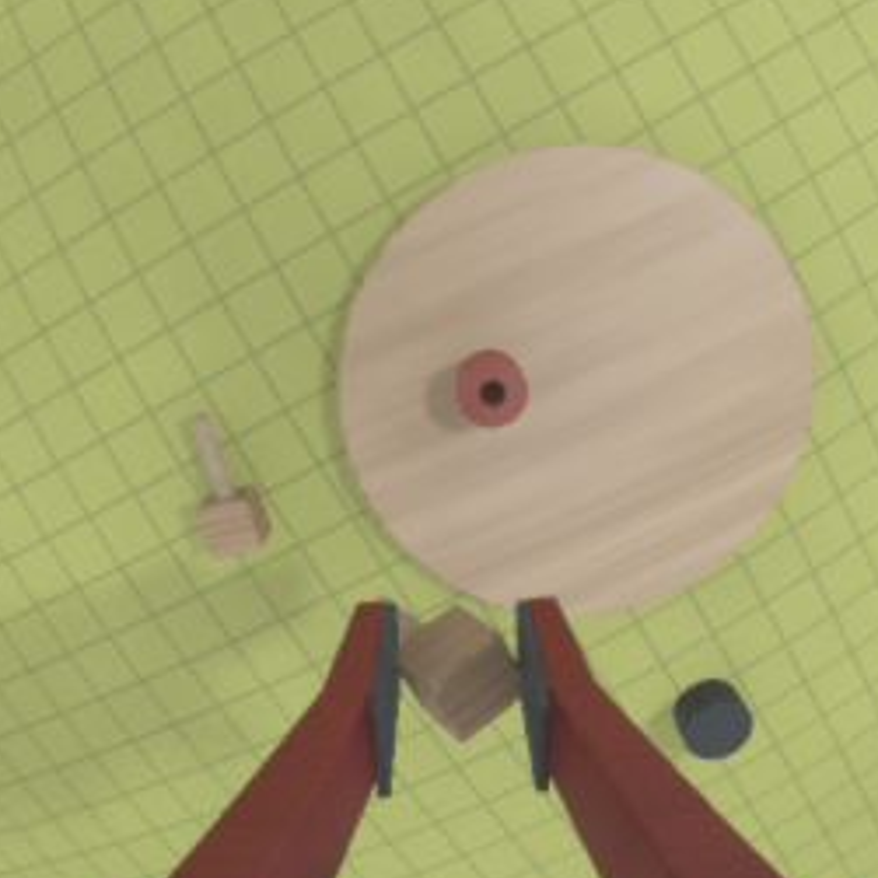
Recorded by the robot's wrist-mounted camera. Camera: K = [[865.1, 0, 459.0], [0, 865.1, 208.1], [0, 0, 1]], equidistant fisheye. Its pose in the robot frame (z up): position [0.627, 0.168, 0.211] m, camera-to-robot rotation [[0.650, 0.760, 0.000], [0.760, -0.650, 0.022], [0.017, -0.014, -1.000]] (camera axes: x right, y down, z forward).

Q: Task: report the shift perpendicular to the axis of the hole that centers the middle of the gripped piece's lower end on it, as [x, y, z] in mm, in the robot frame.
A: [-9.6, 37.7, 0.0]
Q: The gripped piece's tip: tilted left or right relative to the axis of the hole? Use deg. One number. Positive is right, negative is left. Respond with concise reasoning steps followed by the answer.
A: Tip at [379, 609]
30 mm back along its center line: [464, 677]
If it were straight, that would be at [365, 692]
The difference has a component of 97.9 px right
At about 6.67 px/mm, that's 97.9 / 6.67 = 14.7 mm
Its rear end leans asin(14.7 / 30) = 29° that way, so its tip points left
Final answer: -29
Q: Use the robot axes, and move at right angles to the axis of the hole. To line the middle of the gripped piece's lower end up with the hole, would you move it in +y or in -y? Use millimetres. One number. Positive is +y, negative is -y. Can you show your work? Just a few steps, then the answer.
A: Move right ≈ 22.0 mm, along [0.66, 0.75, 0.00]
Move away from the camera ≈ -32.1 mm, along [0.75, -0.66, 0.00]
y: 22.0 × 0.75 + -32.1 × -0.66 = 37.7 mm
Final answer: 37.7
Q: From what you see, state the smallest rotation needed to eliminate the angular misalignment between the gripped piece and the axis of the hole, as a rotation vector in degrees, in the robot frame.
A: [23, -18, 0]
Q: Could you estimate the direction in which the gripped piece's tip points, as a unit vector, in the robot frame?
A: [-0.30, -0.39, -0.87]
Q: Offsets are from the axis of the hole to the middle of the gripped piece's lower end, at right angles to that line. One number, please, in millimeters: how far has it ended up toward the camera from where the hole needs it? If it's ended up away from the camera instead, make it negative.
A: -32.1 mm
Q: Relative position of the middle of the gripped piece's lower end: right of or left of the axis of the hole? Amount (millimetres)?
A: 22.0 mm left
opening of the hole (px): [492, 393]
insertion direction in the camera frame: [-0.02, 0.01, 1.00]
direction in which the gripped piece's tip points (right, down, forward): [-0.50, 0.04, 0.86]
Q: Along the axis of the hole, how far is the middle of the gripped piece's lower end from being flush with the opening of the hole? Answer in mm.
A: Can't tell exactly from nearly end-on: about 32 to 53 mm. A side view would help.
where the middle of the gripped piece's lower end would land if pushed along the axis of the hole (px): [393, 528]
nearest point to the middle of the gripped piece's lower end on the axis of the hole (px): [506, 443]
